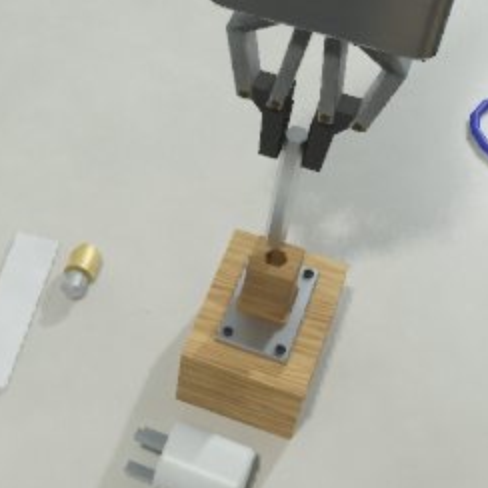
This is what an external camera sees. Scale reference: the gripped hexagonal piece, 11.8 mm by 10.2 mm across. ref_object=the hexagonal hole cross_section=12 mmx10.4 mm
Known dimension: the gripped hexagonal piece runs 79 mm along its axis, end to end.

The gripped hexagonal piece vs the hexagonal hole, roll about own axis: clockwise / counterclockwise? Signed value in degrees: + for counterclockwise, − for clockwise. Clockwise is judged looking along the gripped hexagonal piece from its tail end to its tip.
1
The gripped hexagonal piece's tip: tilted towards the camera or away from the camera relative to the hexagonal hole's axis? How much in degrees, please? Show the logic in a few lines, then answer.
If it were straight, the gripped hexagonal piece would be seen about 39° from end-on
It's seen about 39° from end-on
Its tail end leans 39 - 39 = 0°
So: 0°
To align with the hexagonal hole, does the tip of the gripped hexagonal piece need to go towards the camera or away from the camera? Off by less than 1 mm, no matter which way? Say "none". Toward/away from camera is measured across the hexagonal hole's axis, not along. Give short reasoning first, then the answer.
Tip at (274, 237), hexagonal hole at (276, 257)
Gap along the axis ≈ 6.8 mm
Pushed straight in, it lands at (273, 245)
Its miss has a component of 11.7 px away from the camera
Scale that way ≈ 1.51 px/mm
Offset = 11.7 / 1.51 = 7.7 mm
So: towards
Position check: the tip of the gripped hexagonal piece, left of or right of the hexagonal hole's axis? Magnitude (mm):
left, 2.8 mm
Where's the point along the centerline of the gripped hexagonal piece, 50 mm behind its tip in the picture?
(288, 174)
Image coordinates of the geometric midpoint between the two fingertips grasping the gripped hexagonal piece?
(292, 154)
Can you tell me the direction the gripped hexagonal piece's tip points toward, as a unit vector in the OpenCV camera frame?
[-0.02, 0.62, 0.79]
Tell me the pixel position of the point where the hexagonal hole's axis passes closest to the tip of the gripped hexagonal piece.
(277, 249)
